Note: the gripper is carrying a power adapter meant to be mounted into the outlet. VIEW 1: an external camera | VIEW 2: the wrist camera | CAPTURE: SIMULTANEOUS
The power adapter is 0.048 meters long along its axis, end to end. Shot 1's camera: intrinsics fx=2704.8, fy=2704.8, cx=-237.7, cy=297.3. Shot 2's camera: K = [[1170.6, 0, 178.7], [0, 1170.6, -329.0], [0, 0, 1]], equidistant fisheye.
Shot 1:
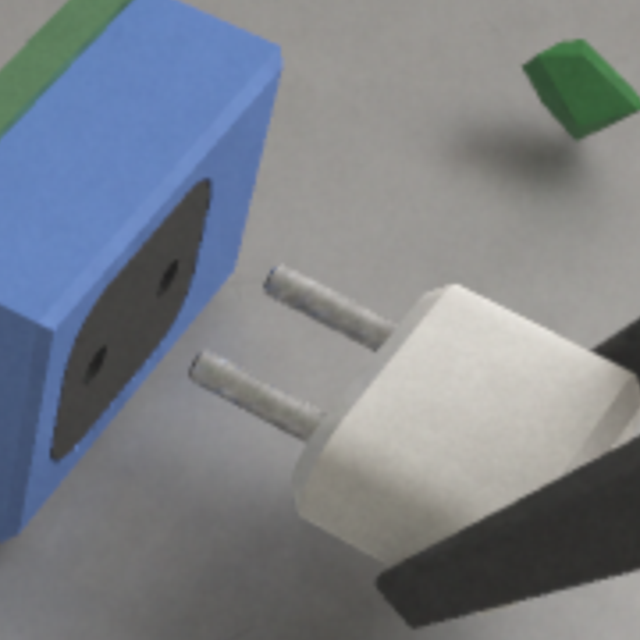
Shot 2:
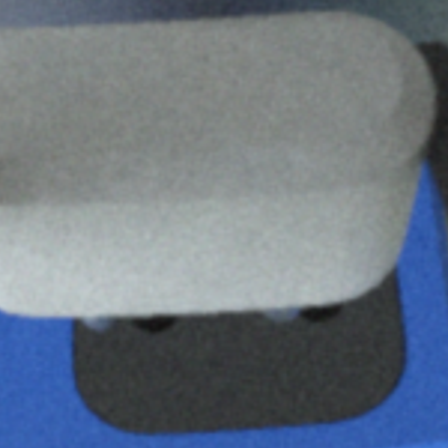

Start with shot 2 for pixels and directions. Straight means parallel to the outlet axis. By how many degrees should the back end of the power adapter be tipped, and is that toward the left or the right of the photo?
2°, toward the left.

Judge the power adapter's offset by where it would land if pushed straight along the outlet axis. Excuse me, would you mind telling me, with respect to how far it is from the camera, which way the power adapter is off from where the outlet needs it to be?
Too near the camera

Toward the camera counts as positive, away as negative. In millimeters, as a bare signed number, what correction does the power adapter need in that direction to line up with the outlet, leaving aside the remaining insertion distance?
-3.3

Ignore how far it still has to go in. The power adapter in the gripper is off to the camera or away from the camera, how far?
To the camera, 3.3 mm.

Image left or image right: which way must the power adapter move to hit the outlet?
Image right
